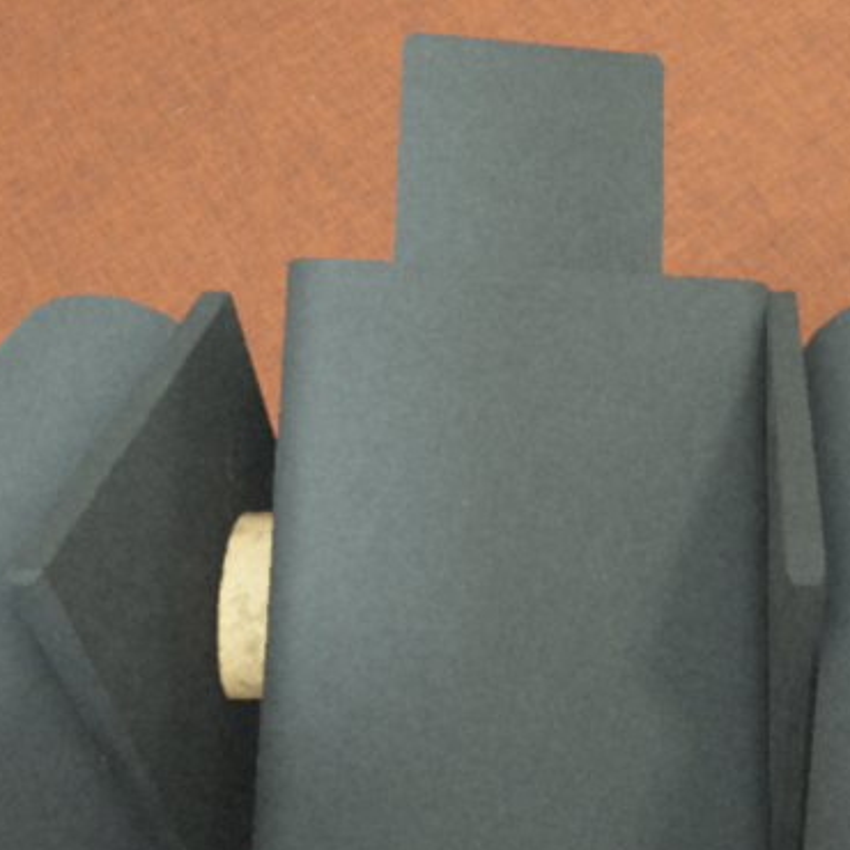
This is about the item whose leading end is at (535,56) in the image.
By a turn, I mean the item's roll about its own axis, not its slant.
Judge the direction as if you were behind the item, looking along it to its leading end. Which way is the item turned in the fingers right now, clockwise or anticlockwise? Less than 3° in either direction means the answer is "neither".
clockwise

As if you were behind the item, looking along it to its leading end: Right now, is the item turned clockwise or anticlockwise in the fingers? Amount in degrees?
clockwise, 13°

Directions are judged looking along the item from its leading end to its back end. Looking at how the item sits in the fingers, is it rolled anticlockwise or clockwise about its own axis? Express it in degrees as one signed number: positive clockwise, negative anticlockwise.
-13
